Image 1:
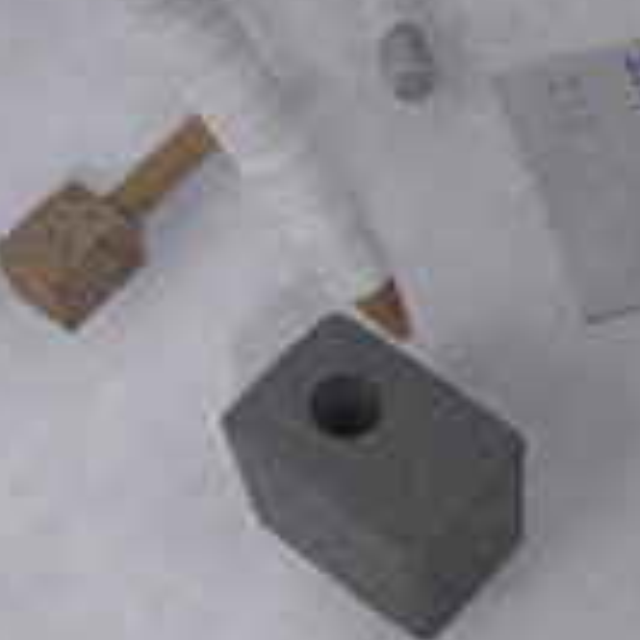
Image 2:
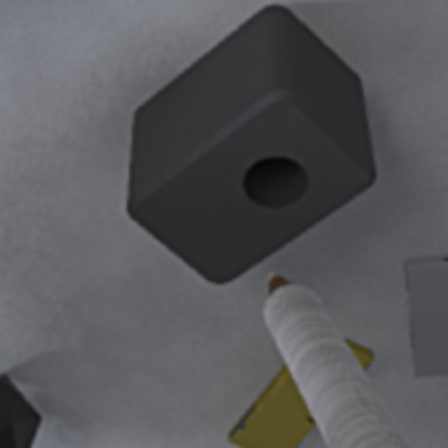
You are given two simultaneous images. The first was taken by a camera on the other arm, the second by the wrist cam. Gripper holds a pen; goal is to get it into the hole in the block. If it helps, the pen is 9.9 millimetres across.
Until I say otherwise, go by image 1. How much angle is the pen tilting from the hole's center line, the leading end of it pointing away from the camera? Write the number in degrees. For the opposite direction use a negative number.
-9.4

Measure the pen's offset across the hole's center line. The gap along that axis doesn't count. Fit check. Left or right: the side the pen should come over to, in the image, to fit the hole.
Left

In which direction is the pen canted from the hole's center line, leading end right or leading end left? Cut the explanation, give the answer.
right

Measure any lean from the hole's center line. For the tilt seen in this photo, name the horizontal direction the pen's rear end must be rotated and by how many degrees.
Right, 19.6°

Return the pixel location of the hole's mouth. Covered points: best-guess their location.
(347, 405)

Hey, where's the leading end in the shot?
(416, 353)

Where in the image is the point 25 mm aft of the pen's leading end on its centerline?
(337, 239)

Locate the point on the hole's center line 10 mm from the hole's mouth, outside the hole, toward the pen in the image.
(339, 369)

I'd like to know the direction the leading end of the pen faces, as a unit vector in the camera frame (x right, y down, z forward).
[0.36, 0.47, 0.81]

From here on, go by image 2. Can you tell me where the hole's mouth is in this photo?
(275, 182)

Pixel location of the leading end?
(271, 274)

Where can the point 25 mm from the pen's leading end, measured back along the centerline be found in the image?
(300, 325)

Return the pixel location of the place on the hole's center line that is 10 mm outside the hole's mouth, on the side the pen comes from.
(277, 215)

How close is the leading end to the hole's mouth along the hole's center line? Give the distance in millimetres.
12.9 mm

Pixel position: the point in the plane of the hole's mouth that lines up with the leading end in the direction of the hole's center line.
(269, 230)

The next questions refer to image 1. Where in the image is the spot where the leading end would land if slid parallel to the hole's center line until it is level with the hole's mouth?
(421, 400)

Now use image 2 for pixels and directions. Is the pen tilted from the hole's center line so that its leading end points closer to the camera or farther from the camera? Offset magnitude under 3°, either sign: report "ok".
farther
